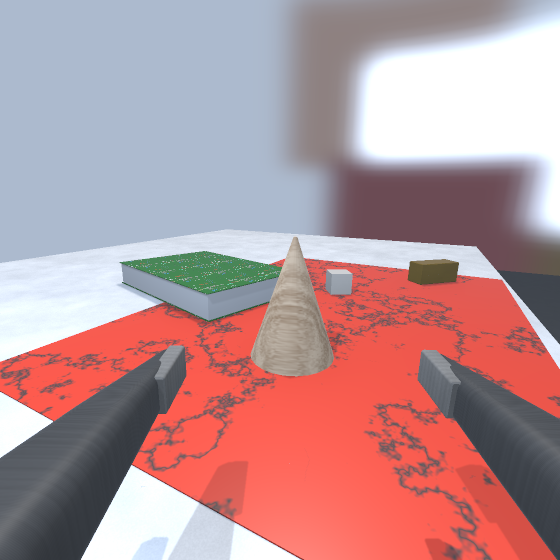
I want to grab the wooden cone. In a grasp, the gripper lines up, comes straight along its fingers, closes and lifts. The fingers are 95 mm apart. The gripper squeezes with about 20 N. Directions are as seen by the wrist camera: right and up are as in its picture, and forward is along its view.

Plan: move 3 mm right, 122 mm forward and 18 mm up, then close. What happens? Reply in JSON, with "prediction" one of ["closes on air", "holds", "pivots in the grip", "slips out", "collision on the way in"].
{"prediction": "holds"}

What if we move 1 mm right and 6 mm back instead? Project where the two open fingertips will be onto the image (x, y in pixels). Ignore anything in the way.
(183, 364) and (427, 368)

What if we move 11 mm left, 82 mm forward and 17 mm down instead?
(205, 356) and (348, 358)

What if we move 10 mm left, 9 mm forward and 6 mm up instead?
(168, 343) and (386, 346)
